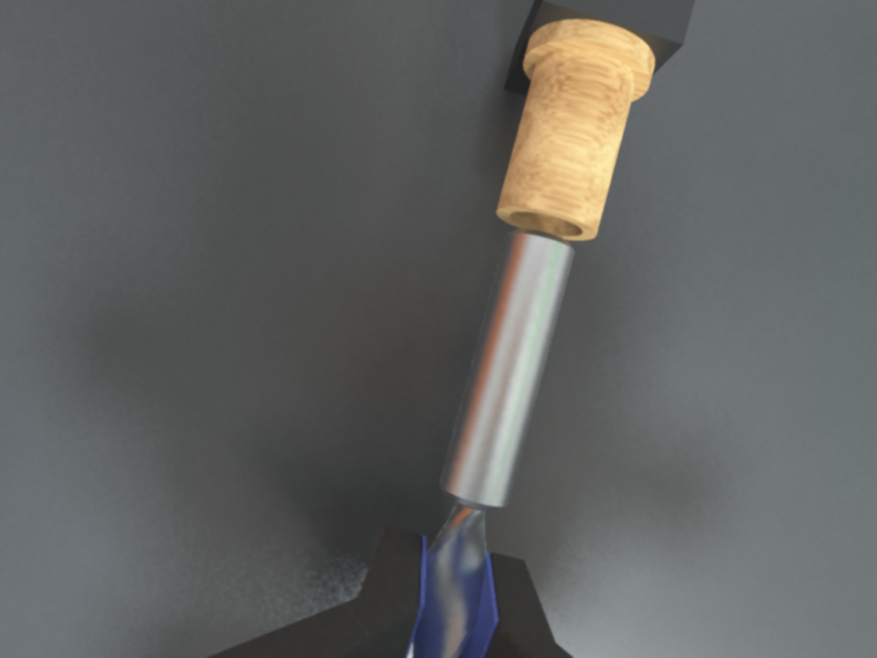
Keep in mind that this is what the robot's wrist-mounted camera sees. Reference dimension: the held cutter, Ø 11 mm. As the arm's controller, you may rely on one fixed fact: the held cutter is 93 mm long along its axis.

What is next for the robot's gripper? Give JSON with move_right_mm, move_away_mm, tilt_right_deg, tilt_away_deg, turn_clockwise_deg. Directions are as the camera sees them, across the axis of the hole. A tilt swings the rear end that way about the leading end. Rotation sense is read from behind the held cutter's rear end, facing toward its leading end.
{"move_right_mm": 0.1, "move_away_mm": 0.3, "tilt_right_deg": 0, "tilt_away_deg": 0, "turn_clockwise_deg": 0}

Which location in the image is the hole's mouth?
(545, 224)

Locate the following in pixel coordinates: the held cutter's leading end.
(541, 237)

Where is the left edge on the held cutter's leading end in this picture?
(514, 231)

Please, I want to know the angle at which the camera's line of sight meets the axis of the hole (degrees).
76

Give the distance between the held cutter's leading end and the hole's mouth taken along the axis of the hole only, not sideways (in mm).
2.3

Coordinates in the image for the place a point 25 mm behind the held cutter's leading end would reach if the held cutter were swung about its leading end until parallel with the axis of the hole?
(500, 393)

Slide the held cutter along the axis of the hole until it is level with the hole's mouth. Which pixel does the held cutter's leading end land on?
(545, 223)

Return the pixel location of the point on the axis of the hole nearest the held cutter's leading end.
(541, 238)
